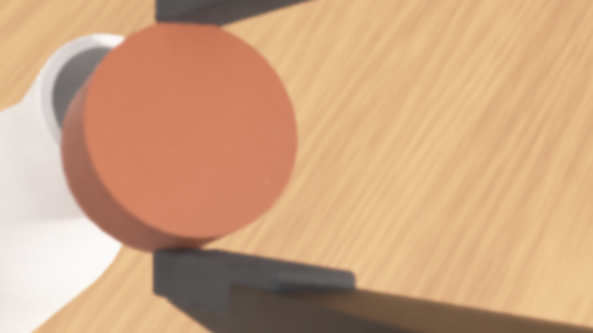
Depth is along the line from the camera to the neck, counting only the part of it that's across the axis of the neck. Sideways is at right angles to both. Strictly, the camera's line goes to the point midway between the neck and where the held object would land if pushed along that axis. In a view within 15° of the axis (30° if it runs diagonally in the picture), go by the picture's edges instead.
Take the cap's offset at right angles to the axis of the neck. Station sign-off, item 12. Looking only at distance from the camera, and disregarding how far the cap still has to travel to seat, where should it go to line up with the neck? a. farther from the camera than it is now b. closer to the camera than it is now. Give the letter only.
a
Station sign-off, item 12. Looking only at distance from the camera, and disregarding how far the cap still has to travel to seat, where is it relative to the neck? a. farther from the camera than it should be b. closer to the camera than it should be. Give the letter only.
b
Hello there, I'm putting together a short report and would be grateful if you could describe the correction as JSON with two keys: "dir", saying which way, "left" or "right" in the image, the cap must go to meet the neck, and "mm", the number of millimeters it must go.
{"dir": "left", "mm": 8.7}
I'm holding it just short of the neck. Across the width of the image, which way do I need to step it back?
To the left.
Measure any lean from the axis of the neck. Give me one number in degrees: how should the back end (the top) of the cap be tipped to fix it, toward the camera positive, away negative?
-9°
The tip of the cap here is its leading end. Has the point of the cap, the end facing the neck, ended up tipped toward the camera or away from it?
Away from it
